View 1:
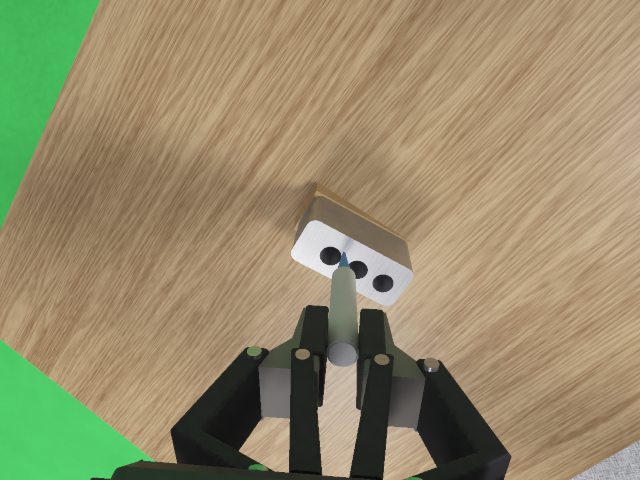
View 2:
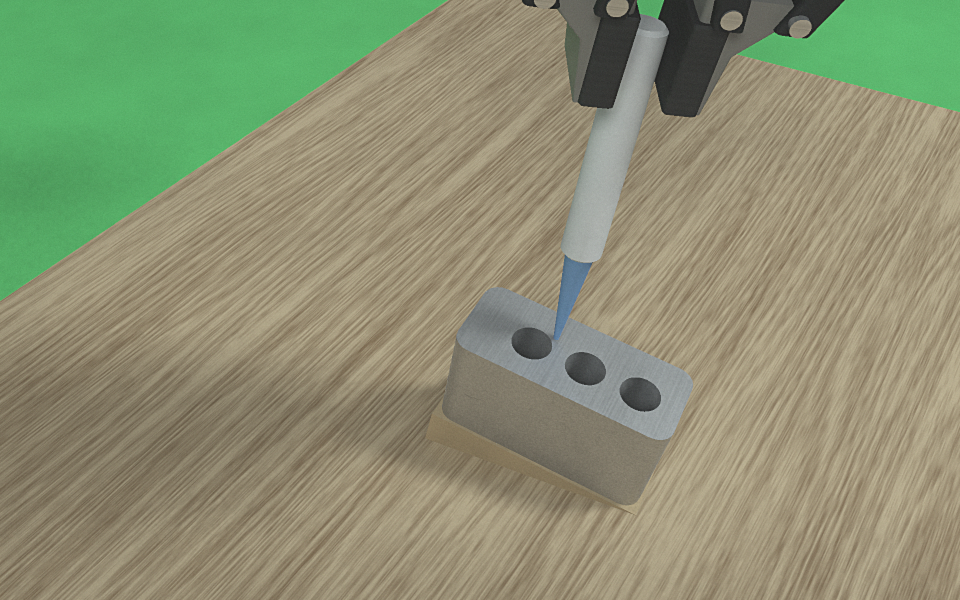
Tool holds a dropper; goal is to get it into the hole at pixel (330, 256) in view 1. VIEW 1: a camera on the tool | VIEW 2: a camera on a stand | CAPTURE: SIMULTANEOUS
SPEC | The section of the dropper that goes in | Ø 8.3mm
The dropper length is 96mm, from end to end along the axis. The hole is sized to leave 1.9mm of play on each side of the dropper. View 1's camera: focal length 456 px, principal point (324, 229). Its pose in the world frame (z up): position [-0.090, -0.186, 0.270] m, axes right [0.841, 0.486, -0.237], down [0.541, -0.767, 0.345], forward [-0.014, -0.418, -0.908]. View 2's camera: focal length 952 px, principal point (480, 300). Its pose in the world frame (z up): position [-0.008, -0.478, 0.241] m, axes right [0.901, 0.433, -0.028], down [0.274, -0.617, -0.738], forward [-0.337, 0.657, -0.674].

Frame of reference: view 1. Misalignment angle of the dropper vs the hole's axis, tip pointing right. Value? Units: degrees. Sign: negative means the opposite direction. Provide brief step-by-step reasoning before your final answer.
Tip at (344, 253)
50 mm back along its center line: (343, 294)
If it were straight, that would be at (340, 308)
The difference has a component of 1.3 px right
At about 2.26 px/mm, that's 1.3 / 2.26 = 0.6 mm
Its back end leans asin(0.6 / 50) = 1° that way, so its tip points left
So: -1

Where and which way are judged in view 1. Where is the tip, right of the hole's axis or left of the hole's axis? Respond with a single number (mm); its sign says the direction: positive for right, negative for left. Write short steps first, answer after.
Tip at (344, 253), hole at (330, 256)
Gap along the axis ≈ 0.3 mm
Pushed straight in, it lands at (344, 253)
Its miss has a component of 13.2 px right
Scale that way ≈ 1.83 px/mm
Offset = 13.2 / 1.83 = 7.2 mm
So: 7.2

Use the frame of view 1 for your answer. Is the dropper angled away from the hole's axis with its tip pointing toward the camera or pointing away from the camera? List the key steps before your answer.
If it were straight, the dropper would be seen about 29° from end-on
It's seen about 21° from end-on
Its back end leans 29 - 21 = 8° toward the camera, so its tip points away from the camera
So: Away

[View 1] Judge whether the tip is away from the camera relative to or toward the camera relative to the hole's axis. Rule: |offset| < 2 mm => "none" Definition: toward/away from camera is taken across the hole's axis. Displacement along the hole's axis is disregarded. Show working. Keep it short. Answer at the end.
View 1: tip at (344, 253), hole at (330, 256)
View 2: tip at (556, 338), hole at (531, 343)
Let g be the gap along the axis, d the offset away from view 1's camera, and s the offset to the right in view 1
s ≈ 7.2 mm
In view 1 it looks -2.4 mm out along the axis: 0.5 g + 0.87 d - 0.03 s = -2.4
In view 2 it looks 3.5 mm out along the axis: 0.66 g - 0.72 d + 0.19 s = 3.5
Solving: g = 0.3 mm, d = -2.7 mm
So: Toward
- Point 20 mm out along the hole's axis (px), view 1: (328, 275)
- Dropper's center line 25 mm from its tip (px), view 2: (575, 270)
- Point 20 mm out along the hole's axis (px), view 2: (545, 296)
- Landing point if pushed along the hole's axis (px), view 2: (555, 338)
